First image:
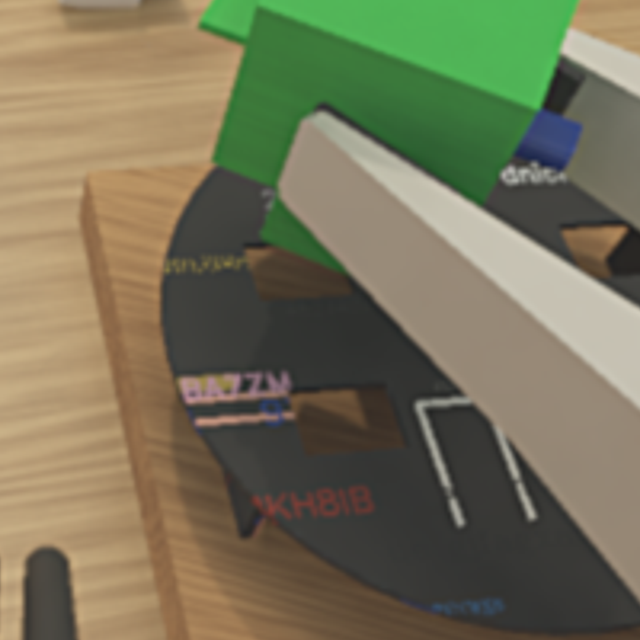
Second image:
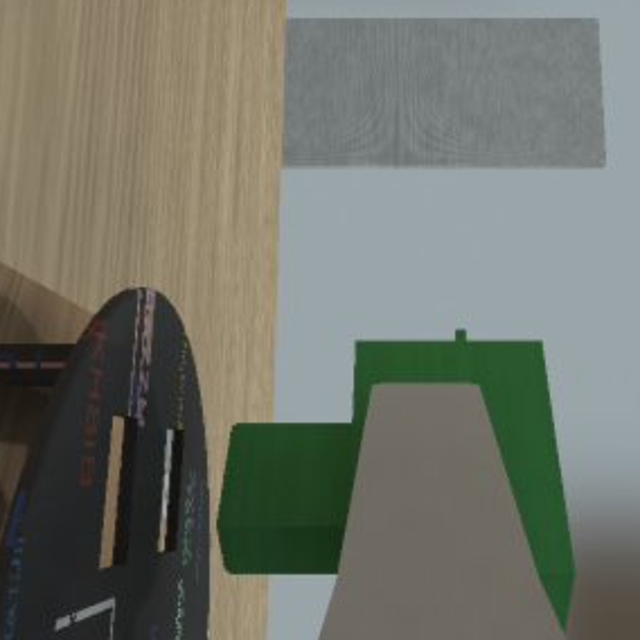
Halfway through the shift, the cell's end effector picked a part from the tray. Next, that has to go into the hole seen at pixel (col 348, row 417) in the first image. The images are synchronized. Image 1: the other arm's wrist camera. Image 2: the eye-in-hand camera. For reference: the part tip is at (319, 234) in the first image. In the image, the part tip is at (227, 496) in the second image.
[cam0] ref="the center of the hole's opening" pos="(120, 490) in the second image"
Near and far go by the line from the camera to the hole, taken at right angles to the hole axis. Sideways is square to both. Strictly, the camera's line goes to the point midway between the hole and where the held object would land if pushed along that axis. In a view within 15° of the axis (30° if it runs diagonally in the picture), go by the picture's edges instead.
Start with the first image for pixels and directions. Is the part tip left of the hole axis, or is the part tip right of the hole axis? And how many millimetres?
Left, 19.4 mm
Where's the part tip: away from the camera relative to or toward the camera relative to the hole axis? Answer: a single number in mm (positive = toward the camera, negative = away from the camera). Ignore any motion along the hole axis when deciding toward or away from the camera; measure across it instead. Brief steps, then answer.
The first image: tip at (319, 234), hole at (348, 417)
The second image: tip at (227, 496), hole at (120, 490)
Let g be the gap along the axis, d the offset away from the first image's camera, and s the offset to the right in the first image
s ≈ -19.4 mm
In the first image it looks 27.4 mm out along the axis: 0.6 g + 0.79 d + 0.06 s = 27.4
In the second image it looks 17.5 mm out along the axis: 0.97 g + 0.2 d - 0.14 s = 17.5
Solving: g = 9.2 mm, d = 29.1 mm
=> -29.1
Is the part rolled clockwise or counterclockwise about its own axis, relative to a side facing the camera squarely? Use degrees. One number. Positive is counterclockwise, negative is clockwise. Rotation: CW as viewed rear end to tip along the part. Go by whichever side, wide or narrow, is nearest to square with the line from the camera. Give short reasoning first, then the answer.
Across its tip, its midline runs from (273, 216) to (365, 253)
Square to the camera, that would run from (273, 216) to (365, 252)
So it's rolled about 1° clockwise
=> -1
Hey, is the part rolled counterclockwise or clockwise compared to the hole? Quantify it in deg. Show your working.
Across its tip, its midline runs from (273, 216) to (365, 253)
Matched to the hole, that would run from (271, 237) to (365, 231)
So it's rolled about 34° clockwise
=> Clockwise, 34°
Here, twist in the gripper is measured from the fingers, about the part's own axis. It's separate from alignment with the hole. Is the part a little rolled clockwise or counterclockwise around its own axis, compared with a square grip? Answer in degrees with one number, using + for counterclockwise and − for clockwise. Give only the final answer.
18
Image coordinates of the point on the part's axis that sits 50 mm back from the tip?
(413, 19)
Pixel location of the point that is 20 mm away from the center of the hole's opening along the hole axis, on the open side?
(385, 354)
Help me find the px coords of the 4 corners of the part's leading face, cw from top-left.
(284, 193), (375, 229), (354, 277), (261, 239)
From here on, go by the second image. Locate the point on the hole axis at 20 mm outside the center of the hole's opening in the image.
(267, 490)
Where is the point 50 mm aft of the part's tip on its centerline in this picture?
(527, 496)
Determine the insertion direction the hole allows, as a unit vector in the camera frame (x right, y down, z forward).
[-1.00, 0.00, 0.00]
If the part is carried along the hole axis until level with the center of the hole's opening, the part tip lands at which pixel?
(172, 496)
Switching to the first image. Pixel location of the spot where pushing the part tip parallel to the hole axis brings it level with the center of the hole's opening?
(305, 266)
